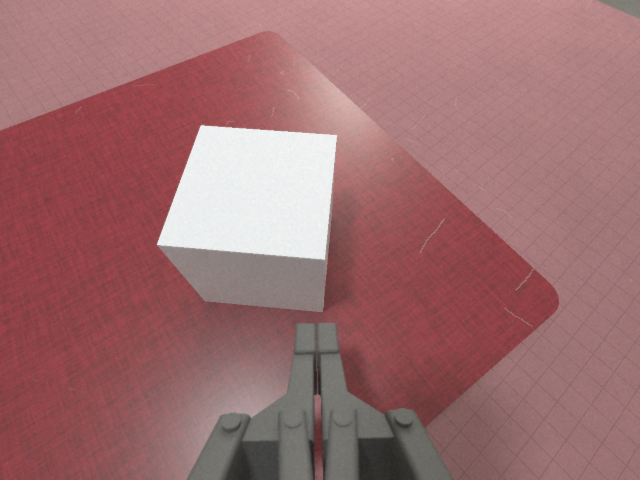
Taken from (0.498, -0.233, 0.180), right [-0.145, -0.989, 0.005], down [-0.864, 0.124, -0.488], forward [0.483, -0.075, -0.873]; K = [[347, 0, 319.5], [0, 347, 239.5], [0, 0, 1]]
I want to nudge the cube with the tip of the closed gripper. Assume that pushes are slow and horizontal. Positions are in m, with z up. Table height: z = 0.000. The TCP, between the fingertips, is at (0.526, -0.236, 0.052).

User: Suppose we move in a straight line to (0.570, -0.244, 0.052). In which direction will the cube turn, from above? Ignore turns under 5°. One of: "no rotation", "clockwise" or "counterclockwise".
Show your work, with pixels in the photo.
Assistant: The push goes from (316, 344) to (321, 238).
In the photo, it goes mostly up.
The center of mass is at (265, 224). Projected to the push's height, it's at (259, 201).
The push's line passes right of the center of mass.
Pushing up, right of the center of mass, turns it counterclockwise.
Answer: counterclockwise
